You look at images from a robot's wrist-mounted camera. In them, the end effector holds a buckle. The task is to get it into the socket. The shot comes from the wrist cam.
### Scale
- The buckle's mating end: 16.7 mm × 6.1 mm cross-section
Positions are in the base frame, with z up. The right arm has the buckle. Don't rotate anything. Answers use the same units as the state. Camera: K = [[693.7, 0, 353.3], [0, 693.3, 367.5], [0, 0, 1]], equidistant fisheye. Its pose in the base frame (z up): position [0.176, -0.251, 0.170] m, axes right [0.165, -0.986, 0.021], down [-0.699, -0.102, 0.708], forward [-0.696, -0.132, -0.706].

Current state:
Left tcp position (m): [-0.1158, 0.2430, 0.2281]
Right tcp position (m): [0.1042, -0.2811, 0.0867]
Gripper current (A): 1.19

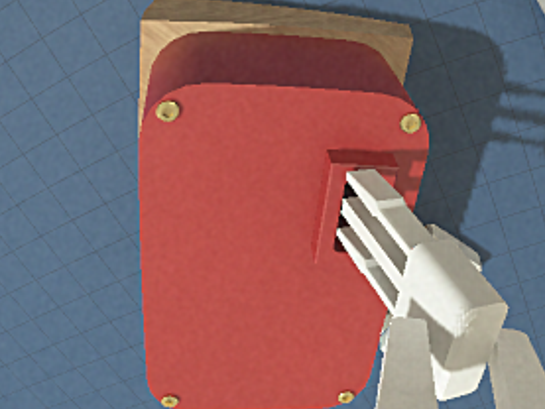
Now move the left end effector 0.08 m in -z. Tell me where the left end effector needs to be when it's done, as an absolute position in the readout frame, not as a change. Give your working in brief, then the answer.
Now at [-0.1158, 0.2430, 0.2281]
Move by [0.0000, 0.0000, -0.0800]
x: -0.1158 + 0.0000 = -0.1158
y: 0.2430 + 0.0000 = 0.2430
z: 0.2281 - 0.0800 = 0.1481
=> [-0.1158, 0.2430, 0.1481]
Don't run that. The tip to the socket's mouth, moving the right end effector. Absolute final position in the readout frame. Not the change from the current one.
[0.0999, -0.2819, 0.0854]
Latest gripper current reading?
1.19 A
